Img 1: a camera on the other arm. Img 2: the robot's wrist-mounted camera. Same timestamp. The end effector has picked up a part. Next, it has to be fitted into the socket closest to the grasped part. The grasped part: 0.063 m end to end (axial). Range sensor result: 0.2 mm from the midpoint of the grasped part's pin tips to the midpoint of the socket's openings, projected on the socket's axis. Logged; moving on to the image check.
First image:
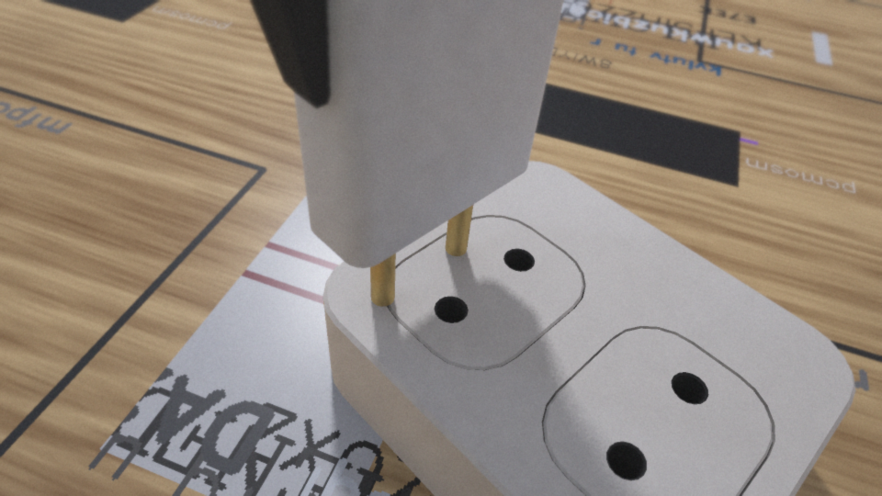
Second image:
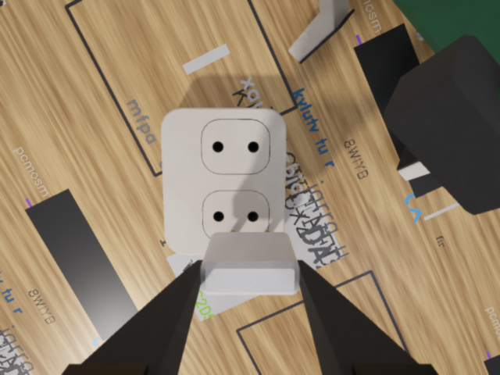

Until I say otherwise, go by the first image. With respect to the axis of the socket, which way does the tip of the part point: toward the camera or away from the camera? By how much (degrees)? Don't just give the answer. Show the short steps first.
If it were straight, the part would be seen about 41° from end-on
It's seen about 41° from end-on
Its back end leans 41 - 41 = 0°
So: 0°

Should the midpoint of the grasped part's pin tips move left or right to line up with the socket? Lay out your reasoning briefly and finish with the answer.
Tip at [420, 273], socket at [486, 283]
Gap along the axis ≈ 0.2 mm
Pushed straight in, it lands at [420, 273]
Its miss has a component of 66.5 px left
Scale that way ≈ 5.23 px/mm
Offset = 66.5 / 5.23 = 12.7 mm
So: right

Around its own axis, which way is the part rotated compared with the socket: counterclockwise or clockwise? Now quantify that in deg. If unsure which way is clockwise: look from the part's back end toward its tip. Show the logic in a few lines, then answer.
Across its tip, its midline runs from [413, 267] to [428, 279]
Matched to the socket, that would run from [413, 267] to [428, 279]
So it's rolled about 0°
So: 0°

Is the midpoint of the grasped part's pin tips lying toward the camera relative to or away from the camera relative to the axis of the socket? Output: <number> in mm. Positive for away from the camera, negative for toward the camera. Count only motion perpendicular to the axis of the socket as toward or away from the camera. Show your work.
The first image: tip at [420, 273], socket at [486, 283]
The second image: tip at [249, 234], socket at [235, 216]
Let g be the gap along the axis, d the offset away from the first image's camera, and s the offset to the right in the first image
s ≈ -12.7 mm
In the first image it looks -0.5 mm out along the axis: 0.66 g + 0.75 d + 0.06 s = -0.5
In the second image it looks 9.3 mm across the axis (right is positive): -0.67 d - 0.74 s = 9.3
Solving: g = 0.2 mm, d = 0.1 mm
So: 0.1

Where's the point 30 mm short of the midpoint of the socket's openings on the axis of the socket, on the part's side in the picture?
[510, 158]

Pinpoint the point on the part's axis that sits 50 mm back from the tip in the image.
[437, 23]

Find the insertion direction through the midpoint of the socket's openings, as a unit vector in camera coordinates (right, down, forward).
[-0.07, 0.69, 0.72]

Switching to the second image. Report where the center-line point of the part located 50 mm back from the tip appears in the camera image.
[249, 267]

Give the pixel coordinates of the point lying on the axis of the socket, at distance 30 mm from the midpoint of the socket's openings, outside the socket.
[233, 232]

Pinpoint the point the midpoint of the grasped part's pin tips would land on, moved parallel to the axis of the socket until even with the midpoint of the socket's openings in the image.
[249, 233]

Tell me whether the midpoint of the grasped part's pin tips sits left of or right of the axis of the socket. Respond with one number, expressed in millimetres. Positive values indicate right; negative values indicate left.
8.5

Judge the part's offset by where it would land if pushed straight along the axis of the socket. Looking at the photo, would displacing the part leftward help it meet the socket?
Yes
